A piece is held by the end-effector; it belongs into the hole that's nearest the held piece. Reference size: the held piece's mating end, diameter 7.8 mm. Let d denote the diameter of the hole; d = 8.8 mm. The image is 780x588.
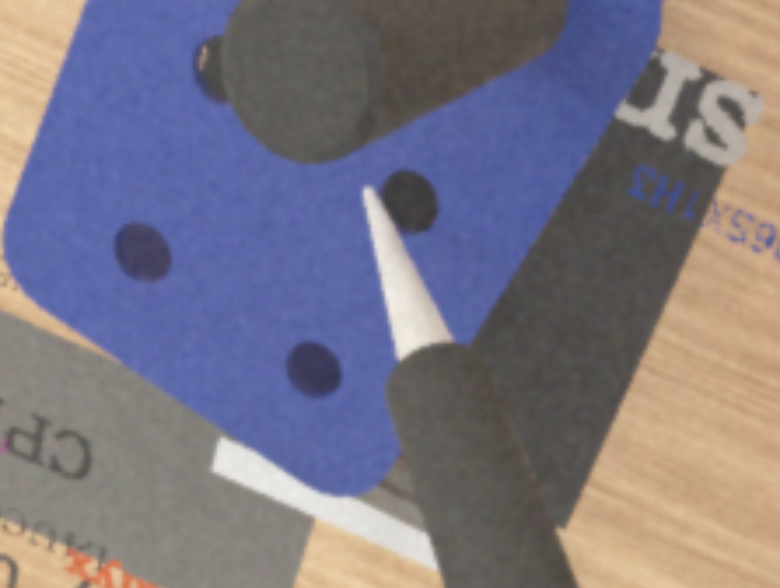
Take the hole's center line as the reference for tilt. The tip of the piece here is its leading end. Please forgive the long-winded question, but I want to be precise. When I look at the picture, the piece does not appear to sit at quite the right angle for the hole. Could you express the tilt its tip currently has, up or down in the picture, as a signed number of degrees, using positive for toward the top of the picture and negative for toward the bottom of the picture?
+19.8°

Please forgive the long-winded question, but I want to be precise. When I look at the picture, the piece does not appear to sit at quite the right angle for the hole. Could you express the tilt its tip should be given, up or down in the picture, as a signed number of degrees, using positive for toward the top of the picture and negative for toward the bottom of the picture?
-19.8°

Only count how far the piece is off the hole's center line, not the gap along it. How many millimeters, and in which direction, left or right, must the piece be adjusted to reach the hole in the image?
5 mm, right

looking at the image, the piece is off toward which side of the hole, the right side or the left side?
the left side

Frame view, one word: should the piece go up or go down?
down

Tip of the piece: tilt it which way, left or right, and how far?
26.1° to the right
